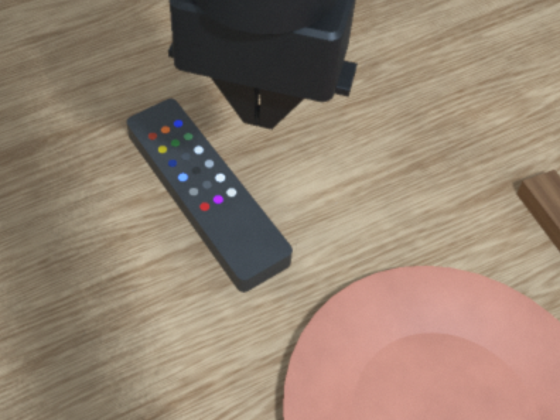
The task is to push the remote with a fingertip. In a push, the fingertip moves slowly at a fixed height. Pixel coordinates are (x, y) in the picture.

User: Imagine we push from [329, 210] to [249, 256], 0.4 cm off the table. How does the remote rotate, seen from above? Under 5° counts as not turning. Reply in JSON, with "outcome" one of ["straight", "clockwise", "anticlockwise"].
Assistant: {"outcome": "clockwise"}
